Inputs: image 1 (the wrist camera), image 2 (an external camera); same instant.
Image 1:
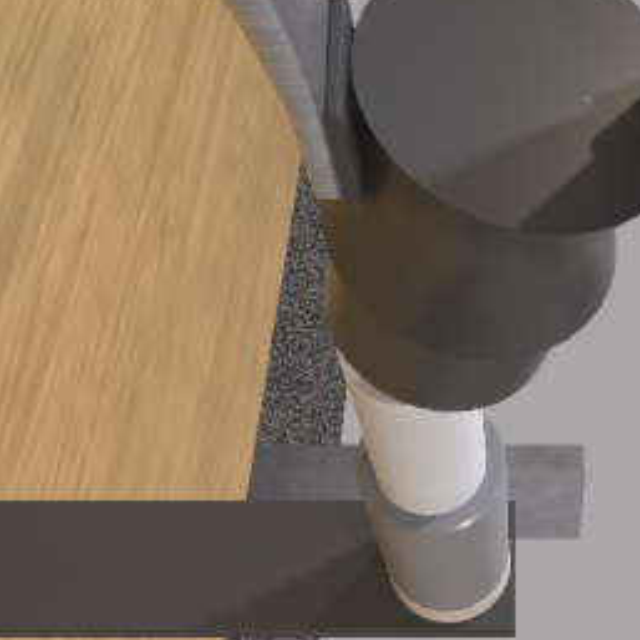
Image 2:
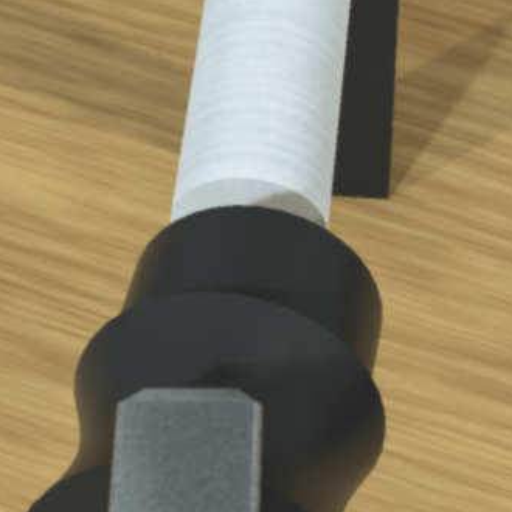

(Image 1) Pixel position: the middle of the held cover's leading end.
(439, 308)
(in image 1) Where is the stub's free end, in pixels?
(407, 341)
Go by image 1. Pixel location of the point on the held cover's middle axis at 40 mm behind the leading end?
(520, 105)
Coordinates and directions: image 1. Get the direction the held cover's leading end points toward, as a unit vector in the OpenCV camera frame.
[-0.26, 0.40, 0.88]
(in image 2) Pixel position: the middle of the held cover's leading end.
(257, 304)
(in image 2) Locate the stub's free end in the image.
(249, 226)
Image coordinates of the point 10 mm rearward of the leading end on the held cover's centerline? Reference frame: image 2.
(243, 360)
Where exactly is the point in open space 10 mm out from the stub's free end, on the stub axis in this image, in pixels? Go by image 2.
(240, 292)
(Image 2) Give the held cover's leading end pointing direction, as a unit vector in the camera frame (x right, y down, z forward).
[0.10, -0.63, 0.77]
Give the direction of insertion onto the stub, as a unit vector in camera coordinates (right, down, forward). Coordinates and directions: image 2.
[0.05, -0.81, 0.58]
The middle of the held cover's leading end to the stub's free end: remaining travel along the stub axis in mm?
15.3 mm
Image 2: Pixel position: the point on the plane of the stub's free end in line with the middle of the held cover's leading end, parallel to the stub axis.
(270, 200)
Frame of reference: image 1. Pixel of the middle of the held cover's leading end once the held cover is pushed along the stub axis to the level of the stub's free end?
(446, 359)
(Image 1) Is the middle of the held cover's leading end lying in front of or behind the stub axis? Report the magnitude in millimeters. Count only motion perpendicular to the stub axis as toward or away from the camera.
in front, 3.7 mm
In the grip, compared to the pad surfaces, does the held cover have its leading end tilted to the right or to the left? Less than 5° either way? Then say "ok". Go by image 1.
left
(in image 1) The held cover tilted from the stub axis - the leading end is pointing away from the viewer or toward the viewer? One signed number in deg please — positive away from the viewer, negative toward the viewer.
-1
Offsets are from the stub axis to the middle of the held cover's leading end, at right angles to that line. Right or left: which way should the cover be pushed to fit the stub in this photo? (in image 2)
It should be pushed to the left.
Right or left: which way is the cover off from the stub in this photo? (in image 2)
It's off to the right.
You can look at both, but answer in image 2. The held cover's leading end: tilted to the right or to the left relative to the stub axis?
right
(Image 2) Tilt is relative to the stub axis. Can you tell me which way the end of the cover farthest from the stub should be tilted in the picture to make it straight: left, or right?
Right
